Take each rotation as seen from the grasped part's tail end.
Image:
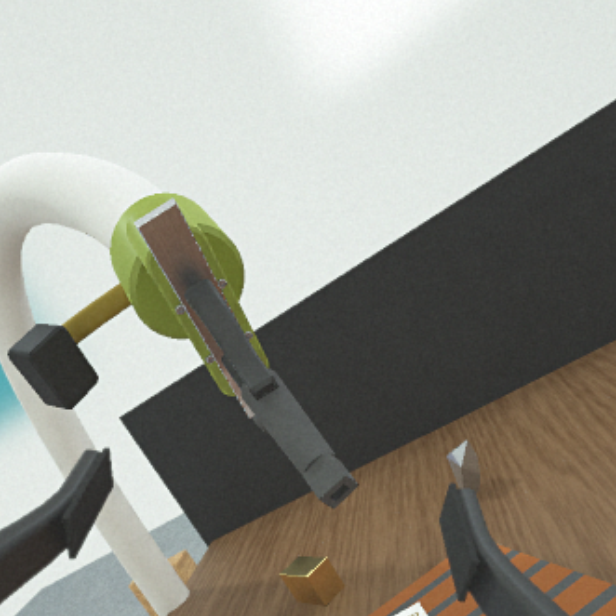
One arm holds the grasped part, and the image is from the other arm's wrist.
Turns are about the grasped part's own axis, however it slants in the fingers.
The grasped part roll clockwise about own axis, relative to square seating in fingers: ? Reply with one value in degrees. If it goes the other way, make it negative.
+18.1
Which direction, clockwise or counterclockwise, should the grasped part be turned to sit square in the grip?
counterclockwise
